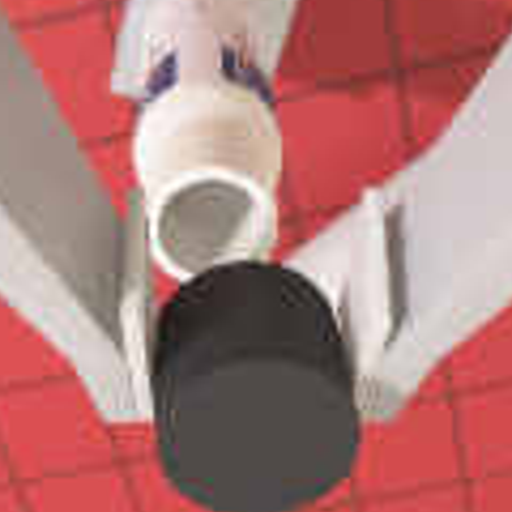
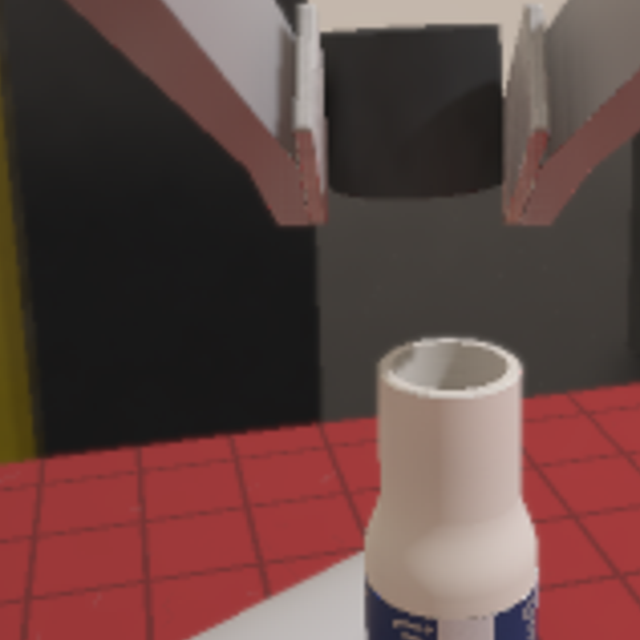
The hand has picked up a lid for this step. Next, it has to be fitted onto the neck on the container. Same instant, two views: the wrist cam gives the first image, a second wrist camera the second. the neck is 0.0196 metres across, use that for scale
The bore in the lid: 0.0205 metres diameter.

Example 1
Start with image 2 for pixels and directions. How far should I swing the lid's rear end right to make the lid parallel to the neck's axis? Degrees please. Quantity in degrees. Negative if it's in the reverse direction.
+2
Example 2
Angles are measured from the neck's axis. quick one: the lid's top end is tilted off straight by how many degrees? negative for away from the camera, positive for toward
-5°
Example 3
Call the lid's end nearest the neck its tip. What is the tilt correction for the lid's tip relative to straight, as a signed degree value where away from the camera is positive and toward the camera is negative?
+5°
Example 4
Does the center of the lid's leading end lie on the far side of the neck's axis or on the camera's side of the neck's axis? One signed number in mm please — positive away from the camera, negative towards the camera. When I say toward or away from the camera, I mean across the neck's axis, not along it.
+3.1
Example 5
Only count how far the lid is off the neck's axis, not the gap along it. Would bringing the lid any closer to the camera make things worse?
No
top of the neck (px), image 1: (211, 229)
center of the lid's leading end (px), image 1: (245, 337)
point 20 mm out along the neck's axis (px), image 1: (214, 296)
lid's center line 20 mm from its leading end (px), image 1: (258, 438)
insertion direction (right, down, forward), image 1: [-0.02, -0.52, 0.85]
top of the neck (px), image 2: (449, 365)
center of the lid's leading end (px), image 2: (417, 183)
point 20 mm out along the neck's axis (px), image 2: (448, 225)
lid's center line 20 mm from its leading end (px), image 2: (410, 35)
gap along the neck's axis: 25.0 mm
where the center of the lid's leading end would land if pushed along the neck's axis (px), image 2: (419, 356)
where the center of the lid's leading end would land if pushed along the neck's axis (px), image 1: (238, 249)
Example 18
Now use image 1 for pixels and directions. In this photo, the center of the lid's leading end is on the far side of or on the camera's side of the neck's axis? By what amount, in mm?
far side, 3.5 mm
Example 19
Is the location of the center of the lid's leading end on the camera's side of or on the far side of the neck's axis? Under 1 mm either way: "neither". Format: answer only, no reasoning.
far side
